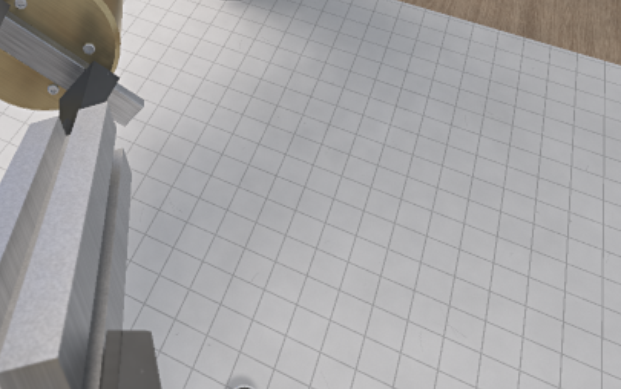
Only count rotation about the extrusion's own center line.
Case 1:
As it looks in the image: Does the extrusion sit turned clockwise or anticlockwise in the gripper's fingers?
anticlockwise
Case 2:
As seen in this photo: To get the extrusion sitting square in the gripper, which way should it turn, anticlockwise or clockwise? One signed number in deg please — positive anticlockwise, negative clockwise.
-16.8
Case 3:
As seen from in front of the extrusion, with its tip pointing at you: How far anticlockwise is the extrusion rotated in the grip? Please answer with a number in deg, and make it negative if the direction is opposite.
-16.8
